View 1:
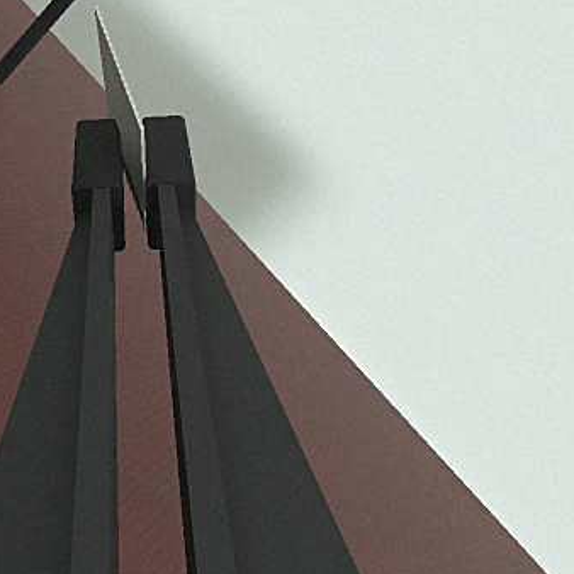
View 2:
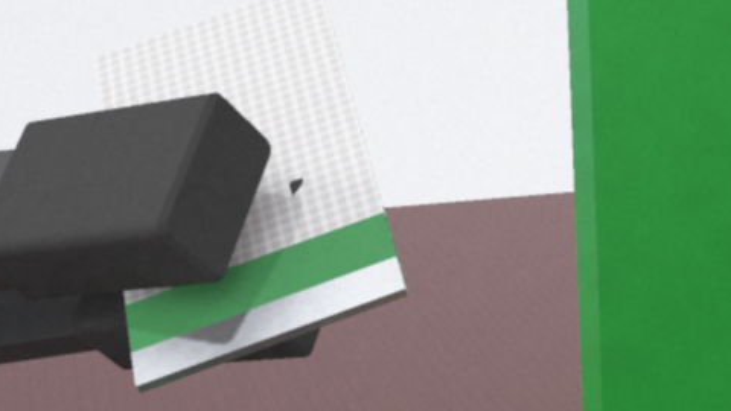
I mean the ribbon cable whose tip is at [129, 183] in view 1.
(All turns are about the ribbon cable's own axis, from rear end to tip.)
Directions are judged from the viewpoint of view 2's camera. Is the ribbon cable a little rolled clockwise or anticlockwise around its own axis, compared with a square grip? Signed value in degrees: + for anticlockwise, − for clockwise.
-16

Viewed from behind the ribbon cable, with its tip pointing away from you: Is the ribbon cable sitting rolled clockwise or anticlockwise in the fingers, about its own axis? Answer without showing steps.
anticlockwise

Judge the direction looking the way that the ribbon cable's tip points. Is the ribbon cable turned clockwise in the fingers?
no

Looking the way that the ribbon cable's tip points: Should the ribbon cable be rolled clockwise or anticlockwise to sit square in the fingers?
clockwise
